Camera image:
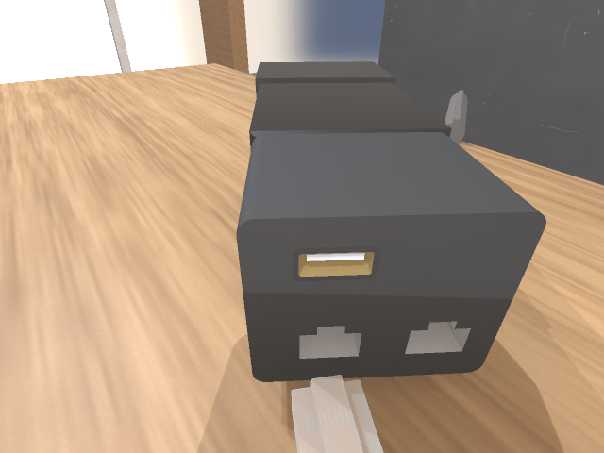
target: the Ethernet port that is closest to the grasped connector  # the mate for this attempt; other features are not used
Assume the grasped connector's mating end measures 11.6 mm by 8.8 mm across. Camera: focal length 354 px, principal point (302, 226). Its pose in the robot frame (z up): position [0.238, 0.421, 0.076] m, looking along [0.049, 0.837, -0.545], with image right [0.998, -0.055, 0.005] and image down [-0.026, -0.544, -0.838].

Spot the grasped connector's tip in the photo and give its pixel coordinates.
(324, 395)
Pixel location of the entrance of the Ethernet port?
(330, 346)
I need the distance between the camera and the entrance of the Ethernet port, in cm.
7.4 cm
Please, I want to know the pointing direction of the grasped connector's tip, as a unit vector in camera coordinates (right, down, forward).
[-0.16, -0.55, 0.82]
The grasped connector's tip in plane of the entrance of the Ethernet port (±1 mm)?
No
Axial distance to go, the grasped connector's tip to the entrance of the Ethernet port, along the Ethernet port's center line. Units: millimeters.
10.5 mm
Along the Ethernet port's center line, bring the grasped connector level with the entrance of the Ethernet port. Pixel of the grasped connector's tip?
(319, 344)
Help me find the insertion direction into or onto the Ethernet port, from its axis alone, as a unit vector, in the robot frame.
[0.00, 1.00, 0.00]
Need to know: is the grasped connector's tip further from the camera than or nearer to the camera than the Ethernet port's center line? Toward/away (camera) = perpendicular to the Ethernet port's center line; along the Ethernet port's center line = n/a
Nearer
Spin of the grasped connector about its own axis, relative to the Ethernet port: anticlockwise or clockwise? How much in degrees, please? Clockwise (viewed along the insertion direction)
0°
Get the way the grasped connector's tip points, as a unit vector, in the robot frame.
[-0.11, 0.99, 0.01]
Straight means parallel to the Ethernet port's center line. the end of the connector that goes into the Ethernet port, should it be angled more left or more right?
right
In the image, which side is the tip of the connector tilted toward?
Left
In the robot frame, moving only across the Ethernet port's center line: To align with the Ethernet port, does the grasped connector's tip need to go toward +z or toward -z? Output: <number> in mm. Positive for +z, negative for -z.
-0.6
